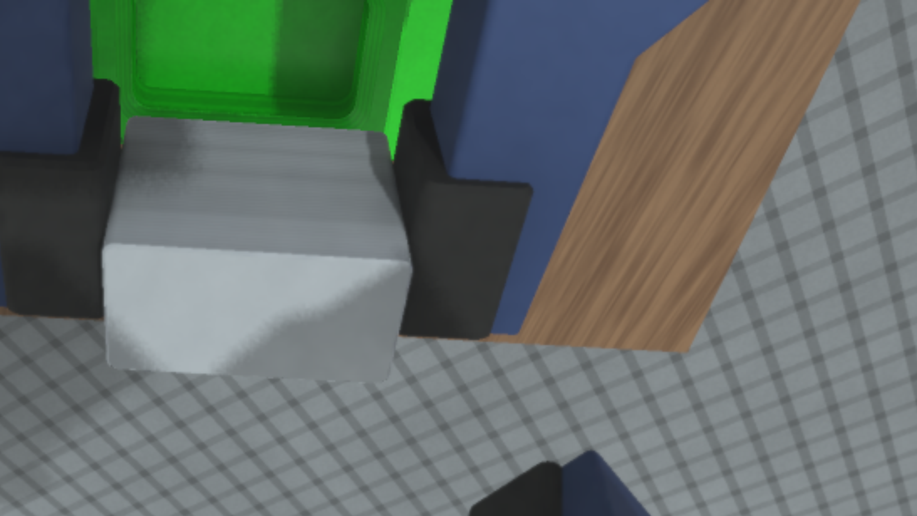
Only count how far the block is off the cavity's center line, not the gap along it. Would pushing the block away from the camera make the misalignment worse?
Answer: Yes
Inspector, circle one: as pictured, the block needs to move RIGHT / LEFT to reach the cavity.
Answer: Left
